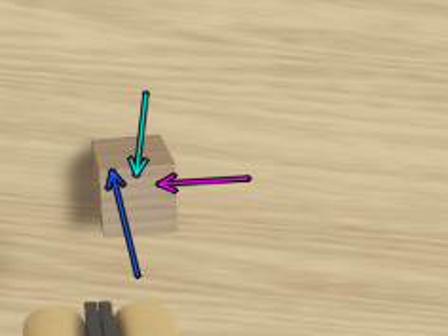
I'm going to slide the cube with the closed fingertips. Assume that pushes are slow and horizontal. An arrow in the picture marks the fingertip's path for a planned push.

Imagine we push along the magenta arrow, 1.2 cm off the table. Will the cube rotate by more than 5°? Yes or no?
No
